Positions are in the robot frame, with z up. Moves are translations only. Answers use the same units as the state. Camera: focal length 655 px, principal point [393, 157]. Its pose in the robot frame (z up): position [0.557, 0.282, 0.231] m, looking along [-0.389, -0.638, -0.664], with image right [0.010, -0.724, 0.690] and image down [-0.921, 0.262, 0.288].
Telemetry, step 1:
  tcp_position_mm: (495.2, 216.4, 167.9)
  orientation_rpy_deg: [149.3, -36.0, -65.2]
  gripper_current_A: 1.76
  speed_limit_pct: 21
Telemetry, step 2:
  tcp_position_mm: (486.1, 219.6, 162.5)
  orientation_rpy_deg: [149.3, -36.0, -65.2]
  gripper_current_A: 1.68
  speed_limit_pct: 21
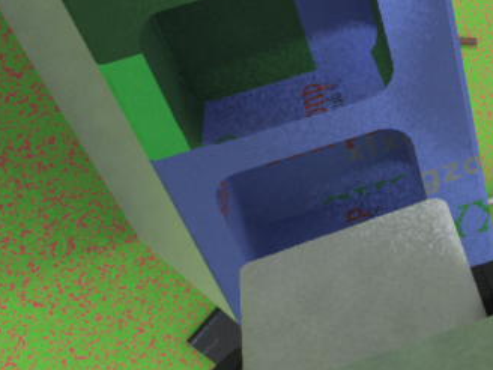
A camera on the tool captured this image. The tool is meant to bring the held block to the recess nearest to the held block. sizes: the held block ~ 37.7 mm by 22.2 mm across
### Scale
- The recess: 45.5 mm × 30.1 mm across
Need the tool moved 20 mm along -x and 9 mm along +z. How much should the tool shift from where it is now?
(-20.0, 0.0, 9.0)
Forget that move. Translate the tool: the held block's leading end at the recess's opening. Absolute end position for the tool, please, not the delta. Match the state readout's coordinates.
(481.5, 203.0, 132.1)
